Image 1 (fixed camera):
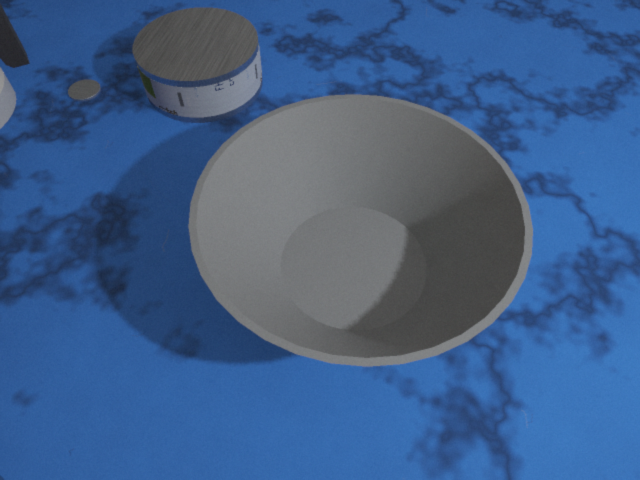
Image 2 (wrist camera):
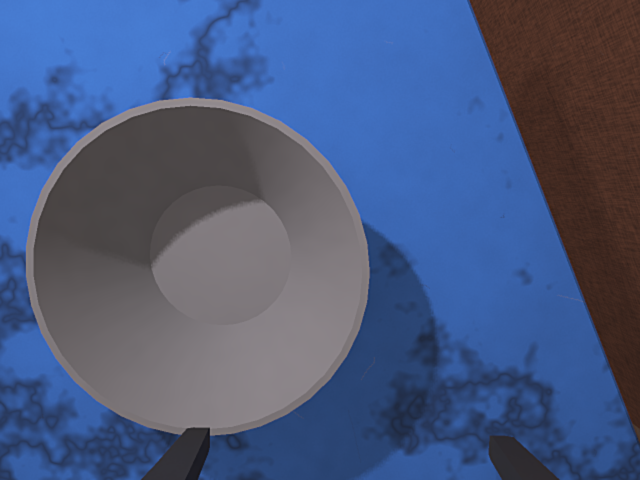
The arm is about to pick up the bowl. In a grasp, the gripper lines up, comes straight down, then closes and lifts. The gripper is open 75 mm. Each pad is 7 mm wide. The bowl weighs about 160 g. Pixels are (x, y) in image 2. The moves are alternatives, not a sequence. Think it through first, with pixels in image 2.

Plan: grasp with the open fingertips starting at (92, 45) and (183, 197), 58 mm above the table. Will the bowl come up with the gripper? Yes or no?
Way in: clear.
Between the pads: nothing. They close 3 mm short of it.
Answer: No

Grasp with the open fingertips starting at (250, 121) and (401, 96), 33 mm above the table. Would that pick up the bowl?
Way in: a finger hits the bowl at (243, 116).
Answer: No.
